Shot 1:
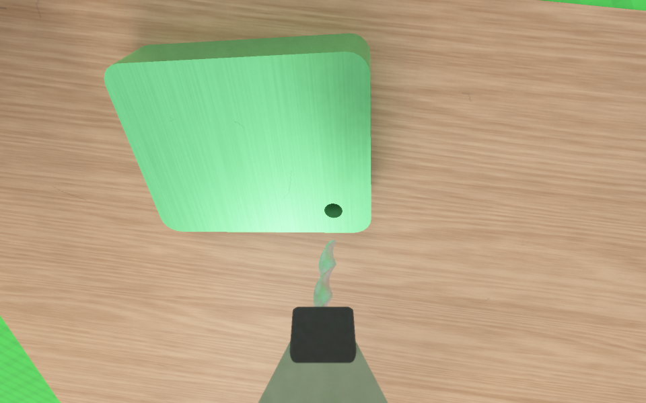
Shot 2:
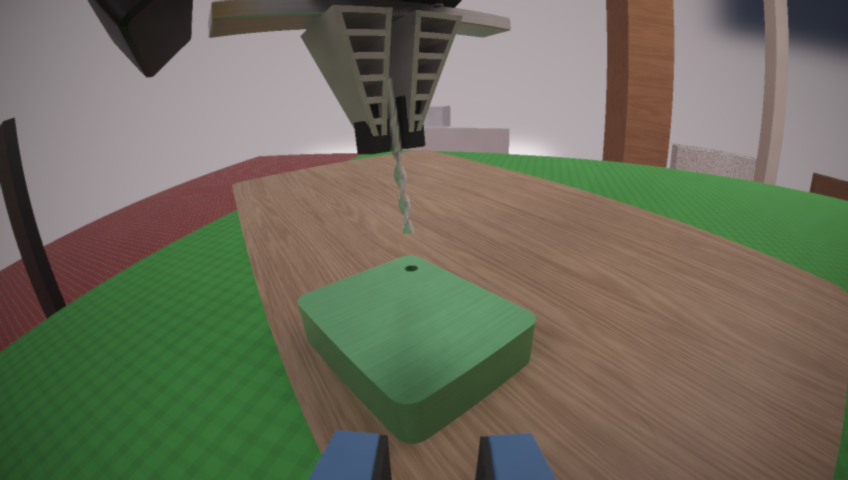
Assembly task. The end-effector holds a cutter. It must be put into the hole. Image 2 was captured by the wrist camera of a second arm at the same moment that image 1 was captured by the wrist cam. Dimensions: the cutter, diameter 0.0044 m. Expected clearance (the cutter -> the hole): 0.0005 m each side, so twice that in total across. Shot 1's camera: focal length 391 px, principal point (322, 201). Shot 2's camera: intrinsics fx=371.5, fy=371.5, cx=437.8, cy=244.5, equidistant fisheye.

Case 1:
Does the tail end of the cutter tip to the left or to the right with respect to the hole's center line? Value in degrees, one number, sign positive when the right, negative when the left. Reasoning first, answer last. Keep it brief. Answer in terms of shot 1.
Leading end at (330, 245)
20 mm back along its center line: (322, 300)
If it were straight, that would be at (322, 306)
The difference has a component of 0.9 px to the left
At about 4.5 px/mm, that's 0.9 / 4.5 = 0.2 mm
Its tail end leans asin(0.2 / 20) = 1° that way, so its leading end points to the right
=> -1
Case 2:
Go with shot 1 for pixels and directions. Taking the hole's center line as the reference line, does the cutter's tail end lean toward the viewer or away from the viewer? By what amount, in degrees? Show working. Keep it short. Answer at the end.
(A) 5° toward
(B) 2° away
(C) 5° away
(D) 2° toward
If it were straight, the cutter would be seen about 43° from end-on
It's seen about 38° from end-on
Its tail end leans 43 - 38 = 5° toward the viewer, so its leading end points away from the viewer
=> A
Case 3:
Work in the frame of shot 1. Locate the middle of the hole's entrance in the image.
(333, 210)
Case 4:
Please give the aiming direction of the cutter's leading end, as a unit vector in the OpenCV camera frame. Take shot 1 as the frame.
[0.10, -0.51, 0.85]
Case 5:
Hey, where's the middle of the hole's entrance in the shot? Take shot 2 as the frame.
(411, 268)
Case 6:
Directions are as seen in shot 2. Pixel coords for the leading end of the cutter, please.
(408, 232)
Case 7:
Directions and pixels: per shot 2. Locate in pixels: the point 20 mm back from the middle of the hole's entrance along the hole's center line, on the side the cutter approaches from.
(408, 220)
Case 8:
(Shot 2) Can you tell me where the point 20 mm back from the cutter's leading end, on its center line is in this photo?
(400, 182)
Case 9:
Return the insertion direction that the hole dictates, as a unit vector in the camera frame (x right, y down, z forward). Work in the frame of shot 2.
[0.03, 0.91, 0.40]
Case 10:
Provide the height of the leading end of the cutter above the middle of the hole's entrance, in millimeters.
14.8
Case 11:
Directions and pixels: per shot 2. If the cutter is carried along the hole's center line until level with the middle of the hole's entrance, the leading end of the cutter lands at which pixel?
(410, 268)
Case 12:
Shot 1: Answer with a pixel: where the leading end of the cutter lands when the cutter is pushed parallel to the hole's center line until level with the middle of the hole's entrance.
(334, 210)
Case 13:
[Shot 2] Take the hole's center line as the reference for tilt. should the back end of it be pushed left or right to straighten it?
right
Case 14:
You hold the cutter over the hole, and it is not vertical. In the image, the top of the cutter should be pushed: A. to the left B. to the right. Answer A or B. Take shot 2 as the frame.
B
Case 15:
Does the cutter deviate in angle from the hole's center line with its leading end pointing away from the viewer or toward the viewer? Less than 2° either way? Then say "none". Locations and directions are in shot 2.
away
